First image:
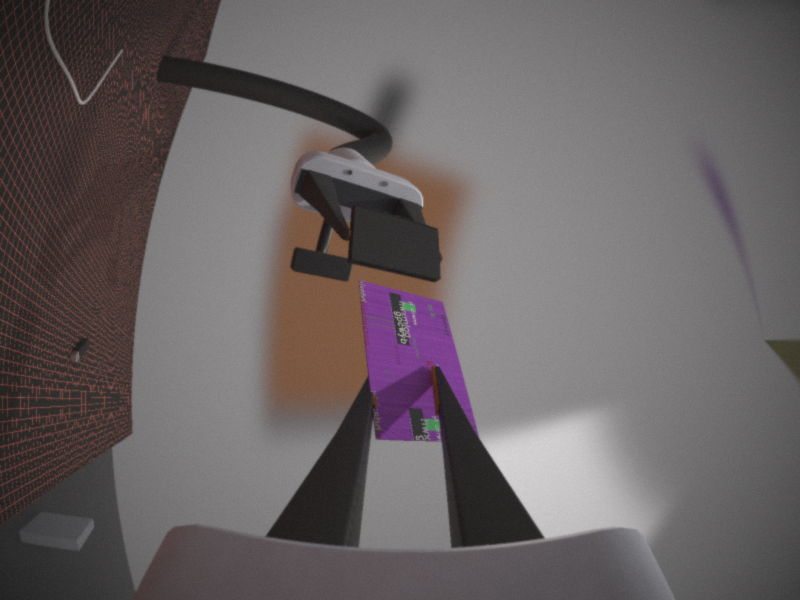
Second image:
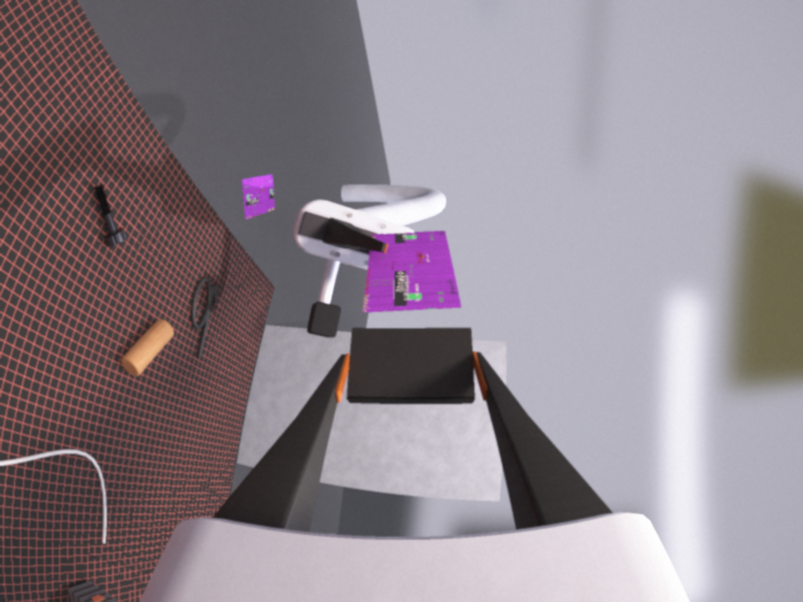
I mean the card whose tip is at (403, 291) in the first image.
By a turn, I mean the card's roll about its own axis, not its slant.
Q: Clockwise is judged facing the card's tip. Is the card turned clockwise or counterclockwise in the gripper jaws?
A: Counterclockwise
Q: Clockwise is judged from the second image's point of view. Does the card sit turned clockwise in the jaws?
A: No
